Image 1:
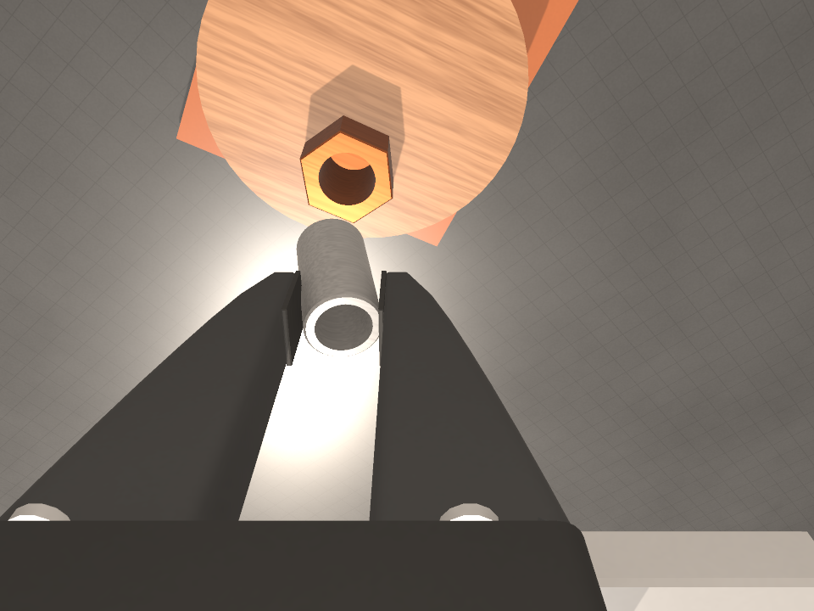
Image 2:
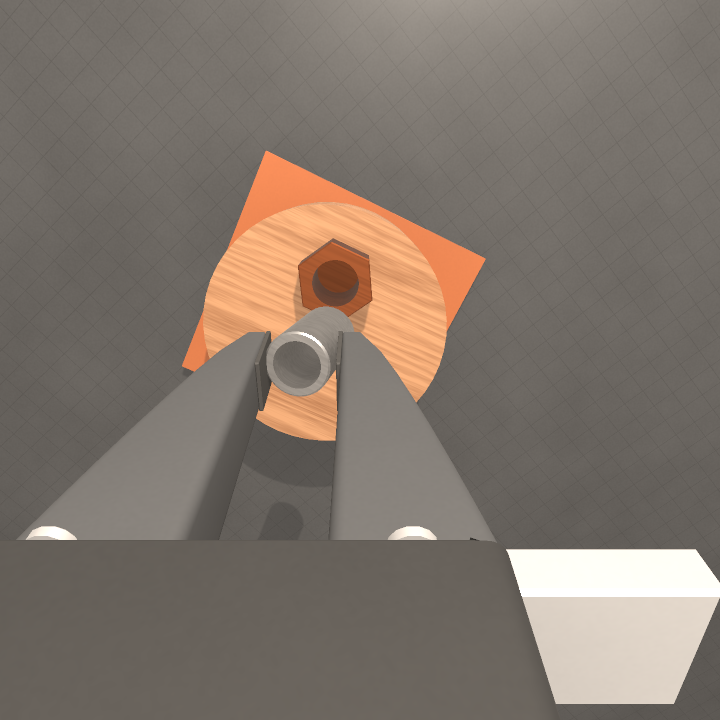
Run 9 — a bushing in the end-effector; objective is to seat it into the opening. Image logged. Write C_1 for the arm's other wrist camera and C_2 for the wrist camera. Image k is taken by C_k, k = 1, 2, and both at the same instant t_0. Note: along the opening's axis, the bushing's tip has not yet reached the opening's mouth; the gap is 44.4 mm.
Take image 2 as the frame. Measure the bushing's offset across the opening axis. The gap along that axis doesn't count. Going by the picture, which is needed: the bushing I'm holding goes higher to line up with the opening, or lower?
higher

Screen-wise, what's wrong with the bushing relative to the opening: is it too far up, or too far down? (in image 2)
It's too far down on the screen.

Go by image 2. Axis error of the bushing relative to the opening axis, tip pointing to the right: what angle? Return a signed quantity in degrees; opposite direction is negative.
10
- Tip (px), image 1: (330, 248)
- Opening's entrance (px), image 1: (347, 179)
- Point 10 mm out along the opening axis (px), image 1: (344, 196)
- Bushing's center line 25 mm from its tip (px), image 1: (342, 322)
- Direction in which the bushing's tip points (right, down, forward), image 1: [-0.18, -0.59, 0.79]
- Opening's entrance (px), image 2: (335, 283)
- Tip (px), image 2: (327, 334)
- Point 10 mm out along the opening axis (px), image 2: (334, 289)
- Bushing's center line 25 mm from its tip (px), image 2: (299, 362)
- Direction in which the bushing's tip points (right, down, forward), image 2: [0.18, -0.29, 0.94]
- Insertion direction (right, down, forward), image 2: [0.00, -0.31, 0.95]
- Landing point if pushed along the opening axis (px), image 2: (334, 298)
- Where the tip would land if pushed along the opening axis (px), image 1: (346, 162)
